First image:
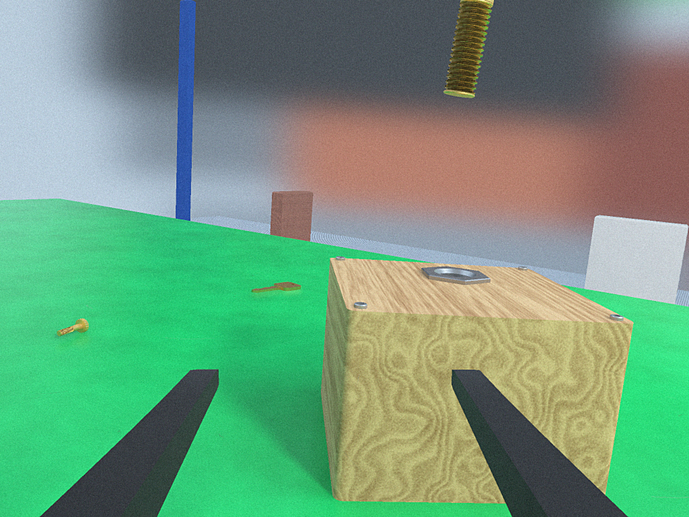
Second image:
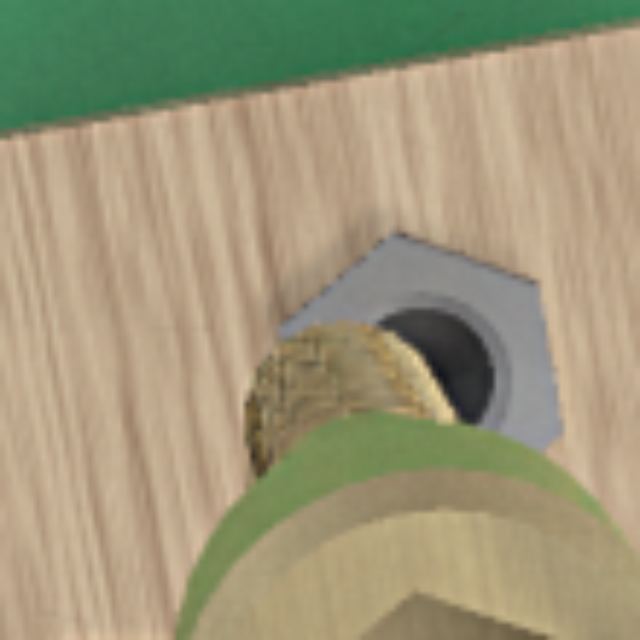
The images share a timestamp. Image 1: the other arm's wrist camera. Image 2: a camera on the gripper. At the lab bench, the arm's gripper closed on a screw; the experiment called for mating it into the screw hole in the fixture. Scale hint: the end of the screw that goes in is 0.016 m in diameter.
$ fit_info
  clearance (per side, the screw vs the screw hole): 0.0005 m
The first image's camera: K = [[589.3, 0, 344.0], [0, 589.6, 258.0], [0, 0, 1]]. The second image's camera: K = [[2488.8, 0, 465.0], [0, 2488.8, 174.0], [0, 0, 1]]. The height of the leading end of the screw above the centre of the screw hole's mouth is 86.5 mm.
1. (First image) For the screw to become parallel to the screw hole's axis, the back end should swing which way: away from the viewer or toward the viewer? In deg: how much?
0 degrees

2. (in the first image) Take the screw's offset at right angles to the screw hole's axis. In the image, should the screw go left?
No

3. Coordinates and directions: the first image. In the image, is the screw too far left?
Yes

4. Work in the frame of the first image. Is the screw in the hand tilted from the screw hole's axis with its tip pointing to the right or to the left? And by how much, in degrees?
Left, 5 degrees

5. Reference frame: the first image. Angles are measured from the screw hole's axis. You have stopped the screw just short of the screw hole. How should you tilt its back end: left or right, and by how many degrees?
Left, 5°

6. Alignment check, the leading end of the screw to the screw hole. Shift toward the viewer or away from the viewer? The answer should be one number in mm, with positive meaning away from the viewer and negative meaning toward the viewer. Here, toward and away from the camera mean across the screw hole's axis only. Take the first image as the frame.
-9.4

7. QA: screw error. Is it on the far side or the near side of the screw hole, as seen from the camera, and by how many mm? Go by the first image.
Far side, 9.4 mm
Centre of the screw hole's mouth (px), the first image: (455,272)
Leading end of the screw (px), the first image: (458,95)
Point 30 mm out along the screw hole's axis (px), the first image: (461,212)
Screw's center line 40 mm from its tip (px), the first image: (475,9)
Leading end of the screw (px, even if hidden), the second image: (340,415)
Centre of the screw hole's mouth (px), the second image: (421,382)
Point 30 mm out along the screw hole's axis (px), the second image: (420,424)
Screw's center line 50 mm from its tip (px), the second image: (384,558)
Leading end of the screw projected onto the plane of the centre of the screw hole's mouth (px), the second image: (367,295)
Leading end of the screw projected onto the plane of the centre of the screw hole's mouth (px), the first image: (441,267)
